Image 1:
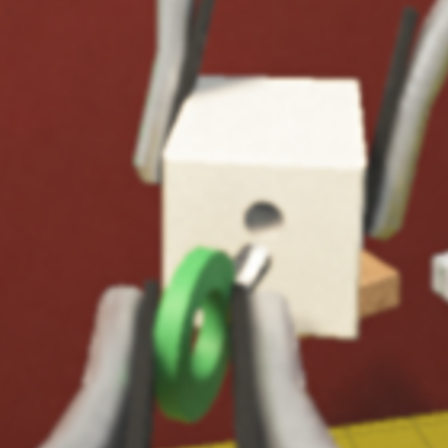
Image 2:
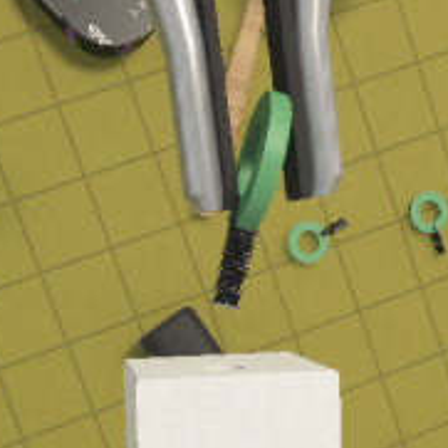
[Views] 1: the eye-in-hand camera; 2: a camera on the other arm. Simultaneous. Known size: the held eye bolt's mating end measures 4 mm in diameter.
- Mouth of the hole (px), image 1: (263, 219)
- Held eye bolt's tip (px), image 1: (255, 259)
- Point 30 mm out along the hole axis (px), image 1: (245, 350)
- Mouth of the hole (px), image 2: (224, 367)
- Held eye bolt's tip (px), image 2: (224, 307)
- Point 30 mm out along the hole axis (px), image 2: (217, 101)
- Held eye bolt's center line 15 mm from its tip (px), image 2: (254, 180)
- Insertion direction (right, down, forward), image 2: [0.03, 0.99, 0.13]
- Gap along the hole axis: 6.9 mm
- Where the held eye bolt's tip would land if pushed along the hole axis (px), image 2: (226, 365)
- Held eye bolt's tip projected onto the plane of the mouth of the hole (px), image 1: (259, 233)
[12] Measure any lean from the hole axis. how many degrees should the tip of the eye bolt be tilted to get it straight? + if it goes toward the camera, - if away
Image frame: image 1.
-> -3°
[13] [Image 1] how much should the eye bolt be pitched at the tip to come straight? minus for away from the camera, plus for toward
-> -3°
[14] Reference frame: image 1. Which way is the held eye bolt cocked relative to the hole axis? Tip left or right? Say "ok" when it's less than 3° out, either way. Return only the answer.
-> Right
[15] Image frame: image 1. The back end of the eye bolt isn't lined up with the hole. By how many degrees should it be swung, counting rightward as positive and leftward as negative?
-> +15°
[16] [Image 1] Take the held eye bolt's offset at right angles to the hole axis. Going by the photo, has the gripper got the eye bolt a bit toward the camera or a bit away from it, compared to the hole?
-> A bit away from the camera, 1.8 mm.
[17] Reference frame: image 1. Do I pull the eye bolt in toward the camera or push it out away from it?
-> Pull it in toward the camera, 1.8 mm.
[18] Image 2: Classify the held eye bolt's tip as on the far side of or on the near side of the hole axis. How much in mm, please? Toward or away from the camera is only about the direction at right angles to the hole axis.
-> Far side, 1.8 mm
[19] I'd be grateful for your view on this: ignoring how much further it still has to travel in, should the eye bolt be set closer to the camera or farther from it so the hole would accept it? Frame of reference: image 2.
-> closer
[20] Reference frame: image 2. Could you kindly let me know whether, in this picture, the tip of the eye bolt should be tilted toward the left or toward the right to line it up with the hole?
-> The tip should be tilted toward the right.
